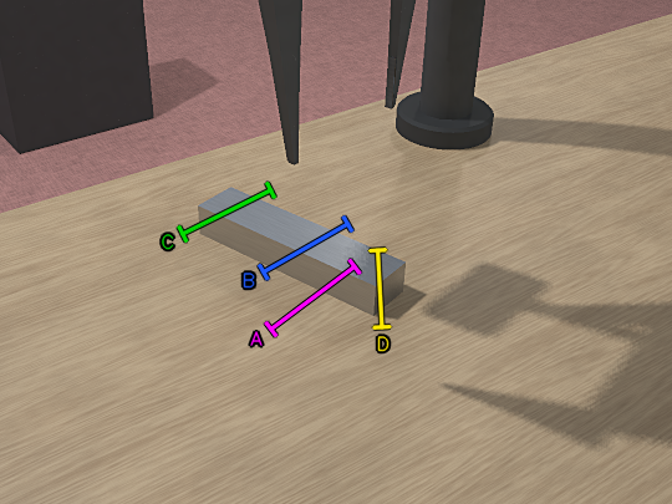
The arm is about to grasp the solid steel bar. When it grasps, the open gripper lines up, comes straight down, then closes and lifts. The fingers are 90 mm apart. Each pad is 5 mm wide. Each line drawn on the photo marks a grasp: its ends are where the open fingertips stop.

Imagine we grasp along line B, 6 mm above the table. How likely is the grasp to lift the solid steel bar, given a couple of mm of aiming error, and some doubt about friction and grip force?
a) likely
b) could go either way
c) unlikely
a
